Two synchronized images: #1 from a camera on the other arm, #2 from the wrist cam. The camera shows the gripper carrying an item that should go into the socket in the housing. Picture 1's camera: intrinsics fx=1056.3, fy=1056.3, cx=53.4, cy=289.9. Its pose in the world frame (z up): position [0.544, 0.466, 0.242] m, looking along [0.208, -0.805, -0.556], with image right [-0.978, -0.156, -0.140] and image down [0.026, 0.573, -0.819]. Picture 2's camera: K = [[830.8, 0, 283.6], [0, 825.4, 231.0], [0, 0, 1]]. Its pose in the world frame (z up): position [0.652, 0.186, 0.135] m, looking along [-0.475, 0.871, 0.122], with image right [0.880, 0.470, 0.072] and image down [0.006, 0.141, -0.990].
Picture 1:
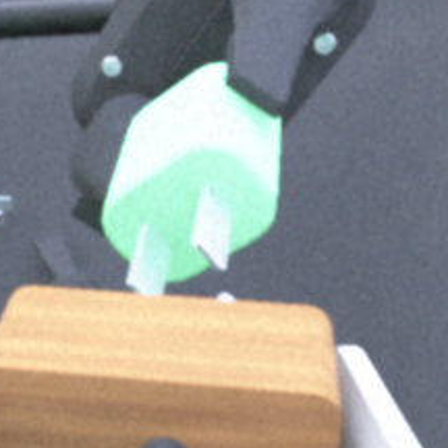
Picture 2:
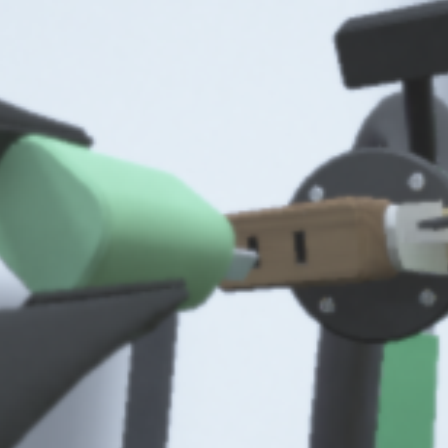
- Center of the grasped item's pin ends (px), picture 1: (175, 277)
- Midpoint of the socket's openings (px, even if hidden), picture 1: (178, 361)
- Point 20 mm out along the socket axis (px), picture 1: (188, 293)
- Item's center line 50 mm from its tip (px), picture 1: (202, 136)
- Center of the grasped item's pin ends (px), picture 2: (229, 249)
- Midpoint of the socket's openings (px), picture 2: (276, 249)
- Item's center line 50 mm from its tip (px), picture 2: (52, 220)
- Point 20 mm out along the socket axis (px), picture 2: (231, 252)
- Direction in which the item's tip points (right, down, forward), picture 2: [0.50, 0.11, 0.86]
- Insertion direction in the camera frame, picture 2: [0.48, 0.00, 0.88]
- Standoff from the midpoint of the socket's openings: 24.4 mm
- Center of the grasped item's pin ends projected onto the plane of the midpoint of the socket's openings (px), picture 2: (284, 247)
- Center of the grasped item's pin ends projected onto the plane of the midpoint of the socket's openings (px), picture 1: (161, 357)

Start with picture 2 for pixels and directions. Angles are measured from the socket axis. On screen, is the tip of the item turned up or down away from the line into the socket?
down

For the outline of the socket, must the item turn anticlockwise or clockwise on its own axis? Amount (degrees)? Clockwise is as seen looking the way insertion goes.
Anticlockwise, 40°

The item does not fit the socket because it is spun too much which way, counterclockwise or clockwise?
clockwise

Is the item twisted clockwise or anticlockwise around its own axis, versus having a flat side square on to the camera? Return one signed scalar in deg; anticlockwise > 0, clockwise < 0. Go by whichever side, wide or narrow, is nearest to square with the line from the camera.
-26

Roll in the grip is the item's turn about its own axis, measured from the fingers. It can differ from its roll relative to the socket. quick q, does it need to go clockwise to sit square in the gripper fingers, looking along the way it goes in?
yes

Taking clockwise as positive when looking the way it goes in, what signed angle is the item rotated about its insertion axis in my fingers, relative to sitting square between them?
-18°

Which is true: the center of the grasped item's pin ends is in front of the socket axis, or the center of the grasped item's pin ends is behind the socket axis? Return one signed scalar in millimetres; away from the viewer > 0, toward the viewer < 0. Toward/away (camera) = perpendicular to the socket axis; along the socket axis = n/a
-2.2

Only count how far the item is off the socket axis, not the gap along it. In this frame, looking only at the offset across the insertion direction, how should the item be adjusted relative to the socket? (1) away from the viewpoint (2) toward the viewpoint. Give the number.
1

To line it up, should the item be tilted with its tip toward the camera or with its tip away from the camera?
Tilt it 2° with its tip away from the camera.
